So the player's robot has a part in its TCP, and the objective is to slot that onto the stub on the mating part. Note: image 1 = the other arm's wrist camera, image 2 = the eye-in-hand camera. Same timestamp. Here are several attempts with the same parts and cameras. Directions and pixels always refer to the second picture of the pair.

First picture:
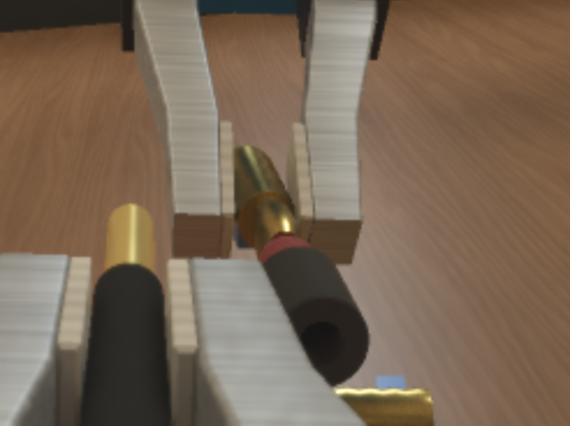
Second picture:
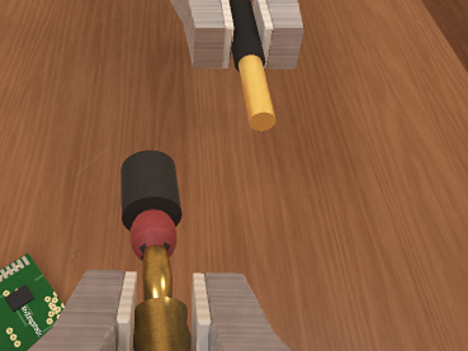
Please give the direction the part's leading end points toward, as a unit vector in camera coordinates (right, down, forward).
[-0.08, -0.56, 0.82]
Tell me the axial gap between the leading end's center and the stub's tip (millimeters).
0.8 mm

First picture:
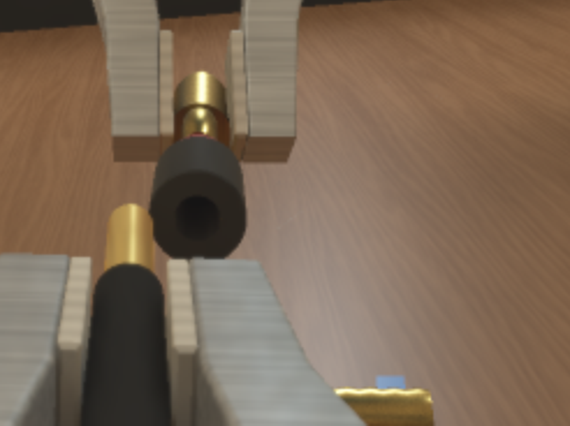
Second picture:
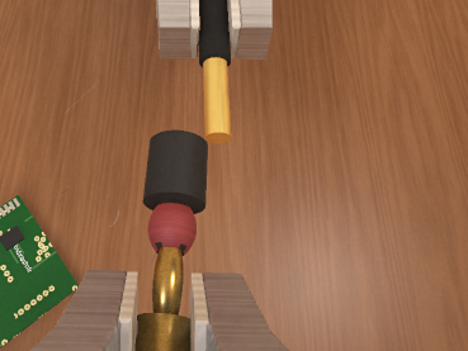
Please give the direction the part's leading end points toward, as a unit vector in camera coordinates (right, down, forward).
[0.09, -0.80, 0.59]
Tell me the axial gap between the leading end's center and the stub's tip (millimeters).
1.9 mm

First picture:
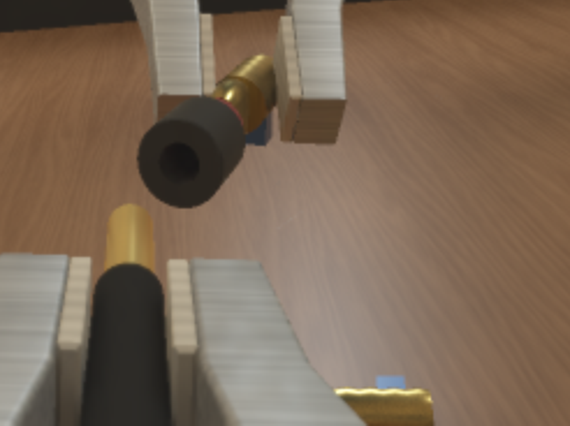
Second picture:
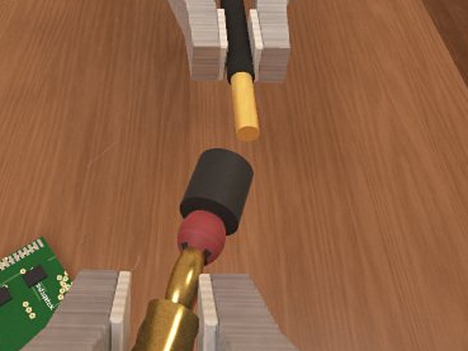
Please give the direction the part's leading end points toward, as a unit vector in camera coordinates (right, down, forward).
[0.35, -0.61, 0.71]
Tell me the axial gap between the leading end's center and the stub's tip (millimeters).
14.8 mm
